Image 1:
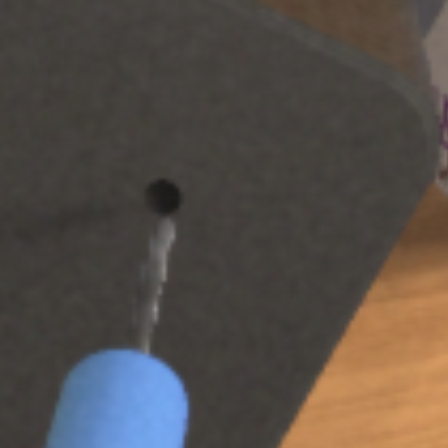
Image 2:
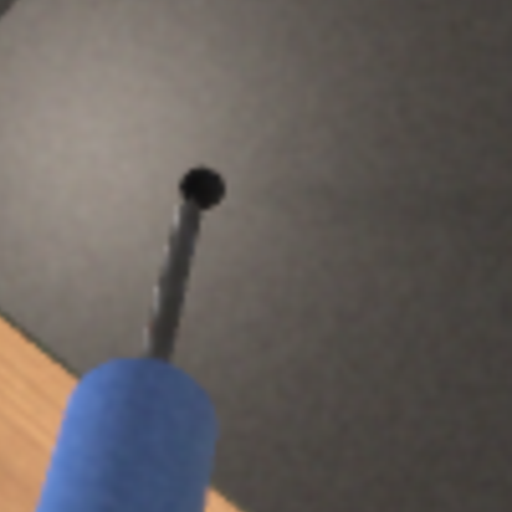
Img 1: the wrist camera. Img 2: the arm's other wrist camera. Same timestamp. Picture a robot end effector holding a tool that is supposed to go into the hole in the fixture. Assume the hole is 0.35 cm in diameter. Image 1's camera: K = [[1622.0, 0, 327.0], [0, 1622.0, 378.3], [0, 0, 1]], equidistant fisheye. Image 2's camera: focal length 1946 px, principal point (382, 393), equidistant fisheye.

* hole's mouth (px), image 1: (162, 197)
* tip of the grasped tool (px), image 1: (165, 217)
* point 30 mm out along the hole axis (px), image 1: (126, 348)
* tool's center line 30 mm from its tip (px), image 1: (130, 376)
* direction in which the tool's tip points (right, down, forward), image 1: [0.00, -0.48, 0.88]
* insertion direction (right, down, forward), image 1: [0.00, -0.48, 0.88]
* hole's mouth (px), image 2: (202, 188)
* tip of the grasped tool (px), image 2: (192, 198)
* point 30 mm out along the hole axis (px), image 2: (163, 371)
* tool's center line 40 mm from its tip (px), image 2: (130, 472)
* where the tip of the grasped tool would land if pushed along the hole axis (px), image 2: (196, 180)
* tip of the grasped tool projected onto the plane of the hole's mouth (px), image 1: (169, 202)
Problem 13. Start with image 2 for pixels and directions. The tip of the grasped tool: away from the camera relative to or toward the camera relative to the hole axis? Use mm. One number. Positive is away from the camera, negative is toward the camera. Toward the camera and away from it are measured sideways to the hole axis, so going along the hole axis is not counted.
-1
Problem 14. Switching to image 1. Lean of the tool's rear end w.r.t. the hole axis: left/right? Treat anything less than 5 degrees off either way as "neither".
neither
